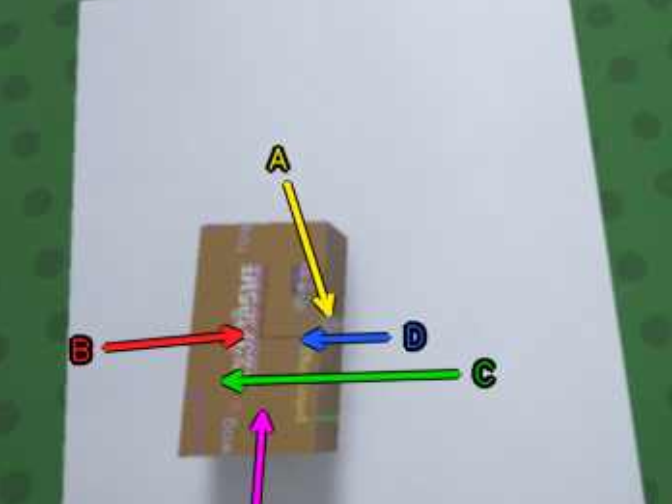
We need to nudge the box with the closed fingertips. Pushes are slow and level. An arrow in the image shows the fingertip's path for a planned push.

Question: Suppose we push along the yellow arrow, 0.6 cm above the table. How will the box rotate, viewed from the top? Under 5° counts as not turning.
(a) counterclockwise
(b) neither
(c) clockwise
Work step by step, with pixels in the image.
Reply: The push goes from (287, 184) to (328, 312).
In the image, it goes mostly down.
The center of mass is at (269, 338). Projected to the push's height, it's at (276, 340).
The push's line passes right of the center of mass.
Pushing down, right of the center of mass, turns it clockwise.
Answer: c
